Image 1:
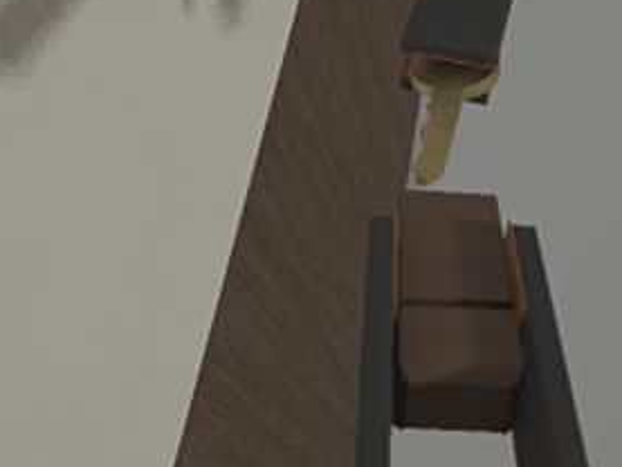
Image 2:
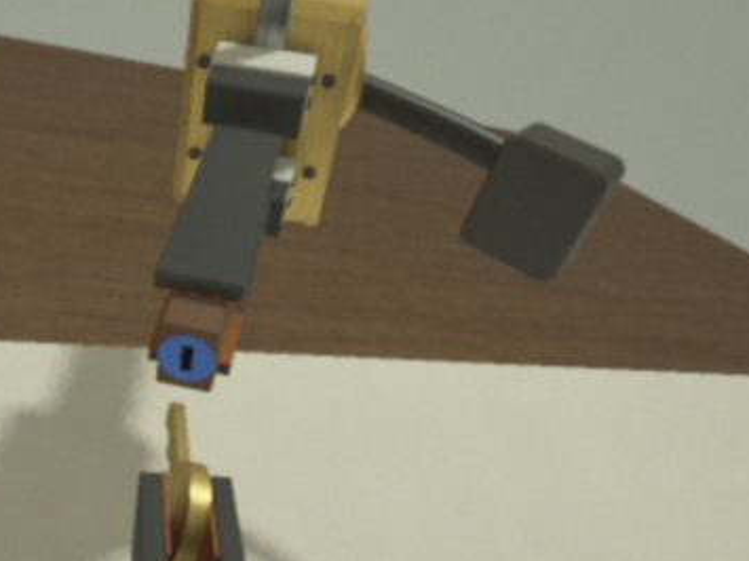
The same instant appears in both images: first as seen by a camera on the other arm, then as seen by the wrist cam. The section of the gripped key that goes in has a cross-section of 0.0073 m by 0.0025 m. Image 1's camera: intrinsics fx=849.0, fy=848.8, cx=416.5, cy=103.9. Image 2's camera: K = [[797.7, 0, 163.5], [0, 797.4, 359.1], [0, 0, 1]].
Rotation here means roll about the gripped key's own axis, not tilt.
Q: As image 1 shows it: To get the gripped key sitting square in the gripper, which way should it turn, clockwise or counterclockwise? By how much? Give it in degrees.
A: Clockwise, 12.4 deg
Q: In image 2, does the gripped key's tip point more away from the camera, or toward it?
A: Away
